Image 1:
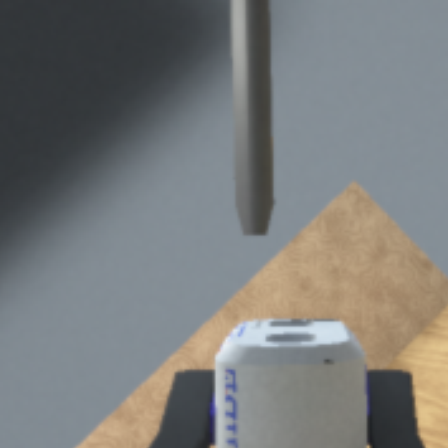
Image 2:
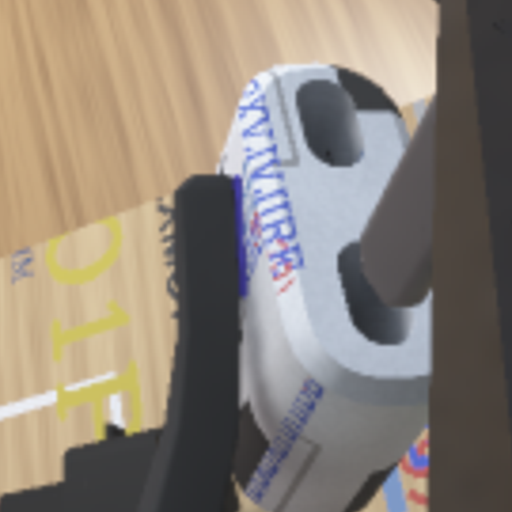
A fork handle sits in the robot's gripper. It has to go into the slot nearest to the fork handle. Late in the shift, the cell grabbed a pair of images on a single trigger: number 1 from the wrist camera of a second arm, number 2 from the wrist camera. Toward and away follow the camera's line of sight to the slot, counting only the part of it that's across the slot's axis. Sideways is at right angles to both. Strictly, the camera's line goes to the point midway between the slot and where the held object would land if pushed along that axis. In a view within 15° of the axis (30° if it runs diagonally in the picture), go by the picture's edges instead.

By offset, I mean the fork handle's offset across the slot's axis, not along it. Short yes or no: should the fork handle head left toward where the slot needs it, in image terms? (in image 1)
No
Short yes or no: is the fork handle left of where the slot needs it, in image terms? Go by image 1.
Yes
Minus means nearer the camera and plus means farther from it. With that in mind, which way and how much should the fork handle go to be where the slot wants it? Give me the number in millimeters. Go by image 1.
+5.7 mm
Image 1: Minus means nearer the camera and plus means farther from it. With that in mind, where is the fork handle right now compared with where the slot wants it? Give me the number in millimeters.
-5.7 mm
